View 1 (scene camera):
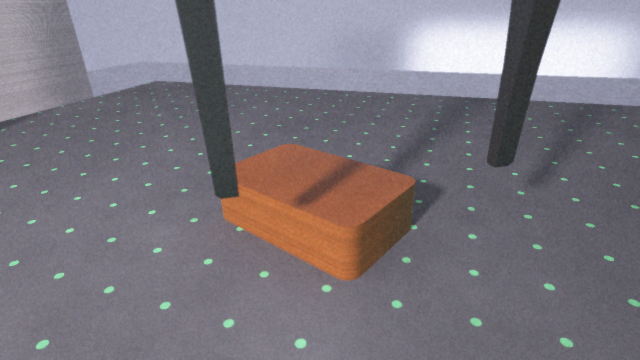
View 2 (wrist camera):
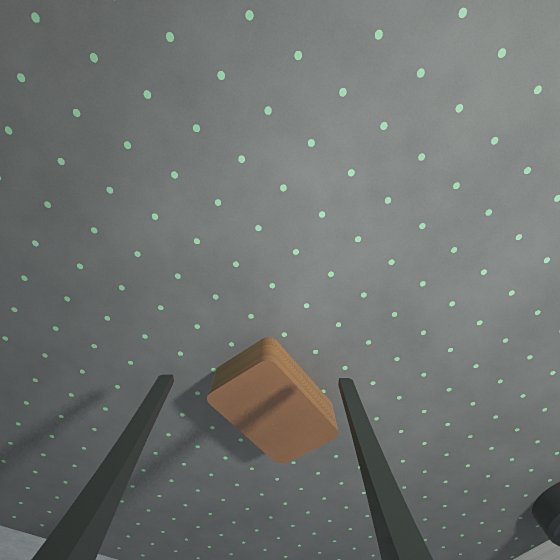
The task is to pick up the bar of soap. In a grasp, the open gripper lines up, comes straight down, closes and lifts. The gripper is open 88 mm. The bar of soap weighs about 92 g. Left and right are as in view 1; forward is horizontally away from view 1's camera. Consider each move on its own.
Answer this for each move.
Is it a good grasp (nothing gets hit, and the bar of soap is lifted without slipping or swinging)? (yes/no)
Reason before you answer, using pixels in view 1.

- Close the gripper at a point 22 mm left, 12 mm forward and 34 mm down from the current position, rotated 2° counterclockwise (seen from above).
Open fingertips: [198, 261] and [412, 227]
Their height above the table: 12 mm
Way in: clear.
The fingers overlap it by 13 mm from their tips.
They meet a corner or a slope.
That's too steep for friction to hold.
Answer: no

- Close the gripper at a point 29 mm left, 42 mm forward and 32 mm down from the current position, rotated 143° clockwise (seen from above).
Open fingertips: [219, 245] and [353, 172]
Their height above the table: 14 mm
Way in: clear.
The fingers overlap it by 11 mm from their tips.
Width at the pads: 54 mm
Once gripped, the pads press on it head-on.
Weight: about 92 g
Center of mass: [313, 198], 1 mm horizontally from the middle of where it's gripped
The pads can hold that.
Answer: yes

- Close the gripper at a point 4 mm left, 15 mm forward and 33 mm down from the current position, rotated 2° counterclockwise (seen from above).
Open fingertips: [246, 252] and [451, 220]
Their height above the table: 13 mm
Way in: clear.
The fingers overlap it by 12 mm from their tips.
They meet a corner or a slope.
That's too steep for friction to hold.
Answer: no

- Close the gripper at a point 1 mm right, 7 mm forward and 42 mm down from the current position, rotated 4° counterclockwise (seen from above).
Open fingertips: [257, 288] and [463, 246]
Their height above the table: 4 mm
Way in: clear.
The fingers overlap it by 21 mm from their tips.
They only catch its edge, so the first finger pushes it aside.
Answer: no

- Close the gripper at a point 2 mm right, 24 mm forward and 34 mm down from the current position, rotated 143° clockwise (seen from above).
Open fingertips: [294, 280] and [416, 190]
Their height above the table: 12 mm
Way in: clear.
The fingers overlap it by 13 mm from their tips.
Width at the pads: 54 mm
Once gripped, the pads press on it head-on.
Weight: about 92 g
Center of mass: [313, 198], 34 mm horizontally from the middle of where it's gripped
The pads can hold that.
Answer: yes

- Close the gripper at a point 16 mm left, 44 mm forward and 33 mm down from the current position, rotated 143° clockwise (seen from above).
Open fingertips: [252, 243] and [376, 172]
Their height above the table: 13 mm
Way in: clear.
The fingers overlap it by 12 mm from their tips.
Width at the pads: 54 mm
Once gripped, the pads press on it head-on.
Weight: about 92 g
Center of mass: [313, 198], 8 mm horizontally from the middle of where it's gripped
The pads can hold that.
Answer: yes

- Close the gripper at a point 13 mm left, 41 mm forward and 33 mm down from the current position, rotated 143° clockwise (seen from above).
Open fingertips: [259, 247] and [382, 174]
Their height above the table: 13 mm
Way in: clear.
The fingers overlap it by 12 mm from their tips.
Width at the pads: 54 mm
Once gripped, the pads press on it head-on.
Weight: about 92 g
Center of mass: [313, 198], 12 mm horizontally from the middle of where it's gripped
The pads can hold that.
Answer: yes

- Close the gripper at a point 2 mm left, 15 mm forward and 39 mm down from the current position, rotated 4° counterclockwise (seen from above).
Open fingertips: [253, 269] and [452, 230]
Their height above the table: 7 mm
Way in: clear.
The fingers overlap it by 18 mm from their tips.
They meet a corner or a slope.
That's too steep for friction to hold.
Answer: no
